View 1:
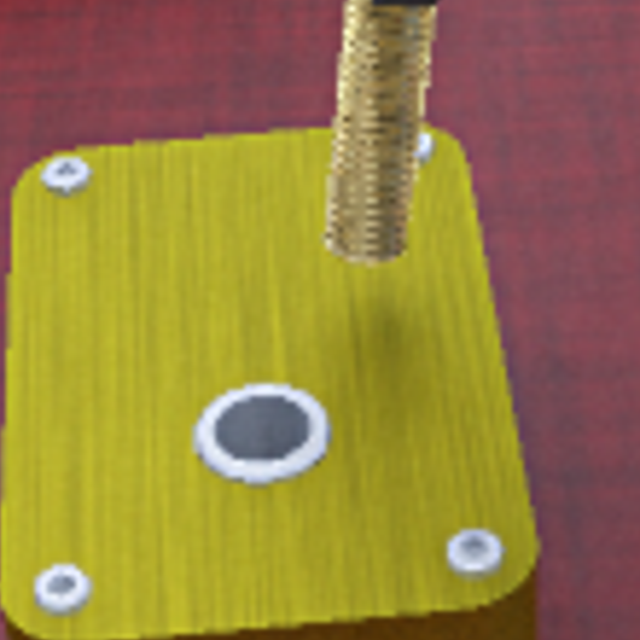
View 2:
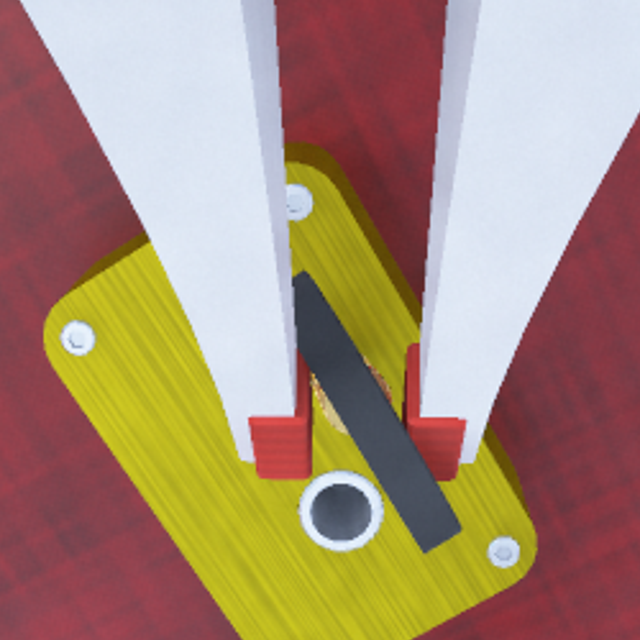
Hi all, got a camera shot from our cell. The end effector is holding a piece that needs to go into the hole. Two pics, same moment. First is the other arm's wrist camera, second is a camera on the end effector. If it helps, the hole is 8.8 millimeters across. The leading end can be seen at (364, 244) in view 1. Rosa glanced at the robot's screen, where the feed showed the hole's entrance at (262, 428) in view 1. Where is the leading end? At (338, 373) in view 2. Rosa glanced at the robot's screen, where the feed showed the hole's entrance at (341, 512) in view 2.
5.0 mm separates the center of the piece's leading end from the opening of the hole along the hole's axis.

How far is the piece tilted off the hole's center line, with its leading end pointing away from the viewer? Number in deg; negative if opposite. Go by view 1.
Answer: -5
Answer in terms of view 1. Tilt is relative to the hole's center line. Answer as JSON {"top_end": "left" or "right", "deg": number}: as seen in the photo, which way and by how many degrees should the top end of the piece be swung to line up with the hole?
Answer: {"top_end": "left", "deg": 8}
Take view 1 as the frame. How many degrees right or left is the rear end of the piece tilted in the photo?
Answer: 8° right.
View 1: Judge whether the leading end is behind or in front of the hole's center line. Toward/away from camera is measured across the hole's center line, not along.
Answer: behind
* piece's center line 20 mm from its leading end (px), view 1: (385, 57)
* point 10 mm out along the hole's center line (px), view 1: (254, 343)
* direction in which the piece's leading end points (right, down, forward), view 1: [-0.09, 0.83, 0.55]
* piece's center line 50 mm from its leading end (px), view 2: (371, 422)
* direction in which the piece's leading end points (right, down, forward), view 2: [-0.08, -0.27, 0.96]
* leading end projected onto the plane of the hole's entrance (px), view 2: (339, 364)
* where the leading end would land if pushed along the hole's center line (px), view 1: (366, 284)
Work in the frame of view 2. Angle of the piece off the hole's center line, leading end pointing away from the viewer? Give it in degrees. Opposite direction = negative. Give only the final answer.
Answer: 9
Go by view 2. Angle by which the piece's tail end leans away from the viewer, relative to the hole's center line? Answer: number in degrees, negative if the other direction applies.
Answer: -9
